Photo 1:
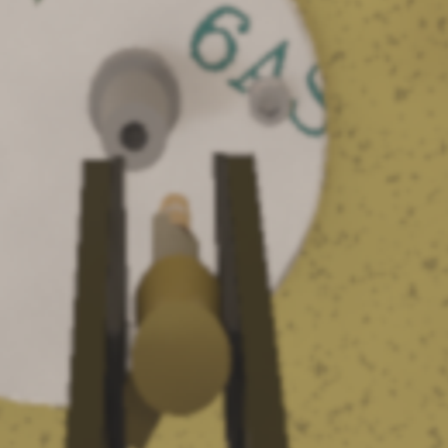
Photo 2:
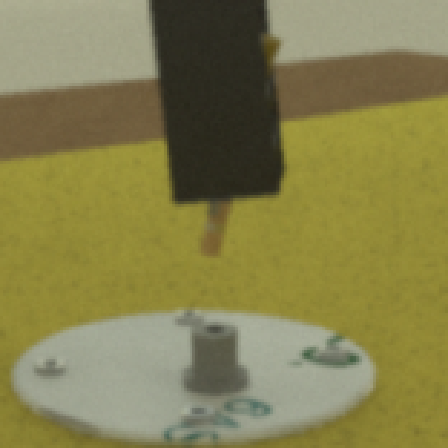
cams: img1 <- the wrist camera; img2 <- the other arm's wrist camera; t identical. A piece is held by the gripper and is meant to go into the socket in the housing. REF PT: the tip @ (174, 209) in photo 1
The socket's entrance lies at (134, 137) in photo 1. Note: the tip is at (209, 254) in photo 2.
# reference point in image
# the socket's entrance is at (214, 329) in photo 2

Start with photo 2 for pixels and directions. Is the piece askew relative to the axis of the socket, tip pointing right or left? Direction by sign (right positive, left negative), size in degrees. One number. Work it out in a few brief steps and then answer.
Tip at (209, 254)
10 mm back along its center line: (220, 203)
If it were straight, that would be at (208, 201)
The difference has a component of 11.8 px right
At about 5.45 px/mm, that's 11.8 / 5.45 = 2.2 mm
Its rear end leans asin(2.2 / 10) = 13° that way, so its tip points left
So: -13

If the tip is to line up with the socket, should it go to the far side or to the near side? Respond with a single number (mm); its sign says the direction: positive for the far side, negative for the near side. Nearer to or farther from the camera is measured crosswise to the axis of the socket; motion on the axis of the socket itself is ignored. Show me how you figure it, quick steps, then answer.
Photo 2: tip at (209, 254), socket at (214, 329)
Photo 1: tip at (174, 209), socket at (134, 137)
Let g be the gap along the axis, d the offset away from photo 2's camera, and s the offset to the right in photo 2
s ≈ -0.8 mm
In photo 2 it looks 14.1 mm out along the axis: 0.95 g + 0.32 d = 14.1
In photo 1 it looks 4.9 mm across the axis (right is positive): -0.99 d - 0.14 s = 4.9
Solving: g = 16.5 mm, d = -4.8 mm
So: +4.8

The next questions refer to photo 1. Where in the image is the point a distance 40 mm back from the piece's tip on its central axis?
(179, 350)

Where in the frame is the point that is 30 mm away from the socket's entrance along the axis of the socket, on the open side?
(133, 278)

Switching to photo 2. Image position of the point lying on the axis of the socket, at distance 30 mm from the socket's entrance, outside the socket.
(212, 178)

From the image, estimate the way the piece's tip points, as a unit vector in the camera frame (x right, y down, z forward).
[-0.22, 0.98, 0.03]

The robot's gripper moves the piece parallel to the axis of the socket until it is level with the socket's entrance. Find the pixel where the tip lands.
(210, 337)

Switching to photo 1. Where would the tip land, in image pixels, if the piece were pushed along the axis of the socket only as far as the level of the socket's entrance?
(171, 137)
